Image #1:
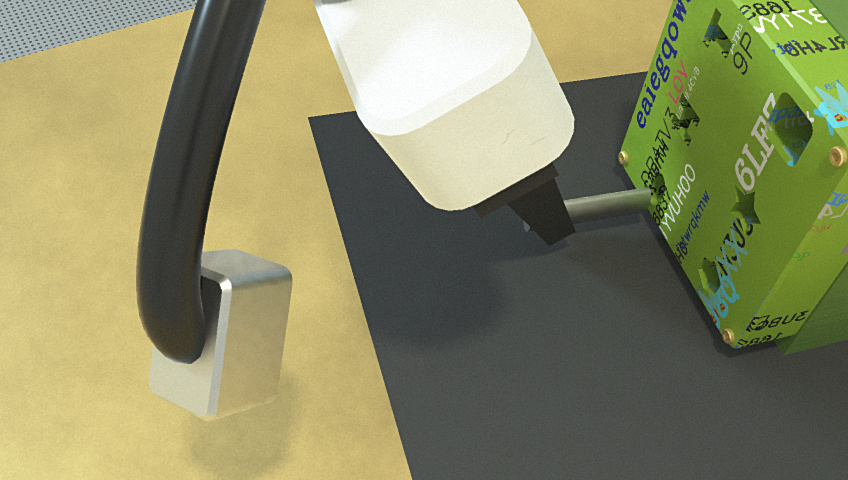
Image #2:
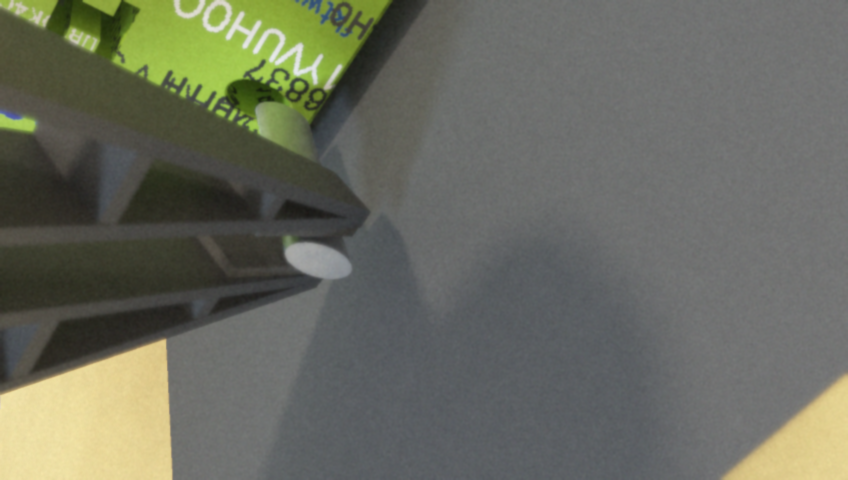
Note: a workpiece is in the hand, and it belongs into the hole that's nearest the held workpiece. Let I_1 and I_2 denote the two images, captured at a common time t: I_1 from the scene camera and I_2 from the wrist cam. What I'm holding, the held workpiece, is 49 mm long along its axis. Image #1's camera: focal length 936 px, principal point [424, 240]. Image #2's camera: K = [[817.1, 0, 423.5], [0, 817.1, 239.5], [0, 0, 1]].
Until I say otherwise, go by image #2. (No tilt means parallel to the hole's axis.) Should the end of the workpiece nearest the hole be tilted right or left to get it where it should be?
left

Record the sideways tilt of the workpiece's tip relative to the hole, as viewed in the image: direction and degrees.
Right, 2°

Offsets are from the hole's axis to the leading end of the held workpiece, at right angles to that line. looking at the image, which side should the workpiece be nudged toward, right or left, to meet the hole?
left

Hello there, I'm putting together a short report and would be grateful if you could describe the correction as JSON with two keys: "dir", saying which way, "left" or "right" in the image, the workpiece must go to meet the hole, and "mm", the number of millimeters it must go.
{"dir": "left", "mm": 3.9}

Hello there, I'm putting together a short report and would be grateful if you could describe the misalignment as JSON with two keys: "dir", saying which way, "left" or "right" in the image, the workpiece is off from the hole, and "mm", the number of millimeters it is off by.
{"dir": "right", "mm": 3.9}

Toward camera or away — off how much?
3.7 mm away from the camera.

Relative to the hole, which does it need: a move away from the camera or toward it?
toward
